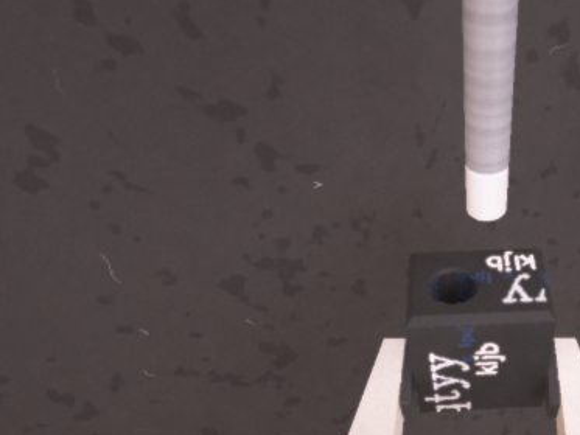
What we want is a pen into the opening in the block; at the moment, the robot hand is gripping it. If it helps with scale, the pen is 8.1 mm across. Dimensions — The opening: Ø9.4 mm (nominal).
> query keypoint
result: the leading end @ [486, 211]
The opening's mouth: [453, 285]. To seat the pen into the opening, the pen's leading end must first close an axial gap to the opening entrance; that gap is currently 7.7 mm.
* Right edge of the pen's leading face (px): [501, 211]
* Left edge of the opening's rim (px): [429, 285]
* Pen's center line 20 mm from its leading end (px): [488, 117]
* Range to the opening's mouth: 9.9 cm
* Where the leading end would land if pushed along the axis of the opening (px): [486, 241]
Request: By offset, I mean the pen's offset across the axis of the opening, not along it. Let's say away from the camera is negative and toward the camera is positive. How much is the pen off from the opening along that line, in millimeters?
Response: -13.7 mm
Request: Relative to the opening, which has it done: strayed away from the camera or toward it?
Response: away
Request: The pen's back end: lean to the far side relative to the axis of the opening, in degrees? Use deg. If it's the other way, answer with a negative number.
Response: -4
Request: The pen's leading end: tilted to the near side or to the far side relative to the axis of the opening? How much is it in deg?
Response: 4 deg to the far side
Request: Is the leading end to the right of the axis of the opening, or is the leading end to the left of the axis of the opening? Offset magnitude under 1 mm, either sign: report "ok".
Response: Right
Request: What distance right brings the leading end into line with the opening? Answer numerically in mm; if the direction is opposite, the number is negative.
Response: -7.1
